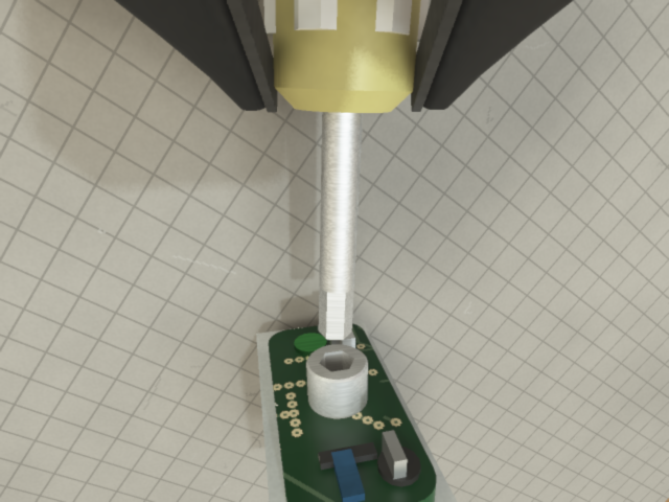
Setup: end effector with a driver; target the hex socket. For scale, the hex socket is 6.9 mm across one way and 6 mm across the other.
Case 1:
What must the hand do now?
Swing the driver's tail end 3 deg to the left, pivoting on its tip. Roll it 13 deg anticlockwise, as seen from its tail end. Move the driver 2 mm nearer to the camera. Then push it straight in.
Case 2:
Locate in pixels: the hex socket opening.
(336, 360)
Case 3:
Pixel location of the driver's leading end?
(335, 332)
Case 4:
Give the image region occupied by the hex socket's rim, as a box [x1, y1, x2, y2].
[319, 350, 353, 371]
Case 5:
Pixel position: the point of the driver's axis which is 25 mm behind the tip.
(339, 205)
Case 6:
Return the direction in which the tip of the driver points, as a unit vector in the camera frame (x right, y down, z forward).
[-0.03, 0.93, 0.37]
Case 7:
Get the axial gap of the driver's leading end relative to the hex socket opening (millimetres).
5 mm
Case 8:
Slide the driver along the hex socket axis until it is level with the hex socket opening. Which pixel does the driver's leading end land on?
(335, 355)
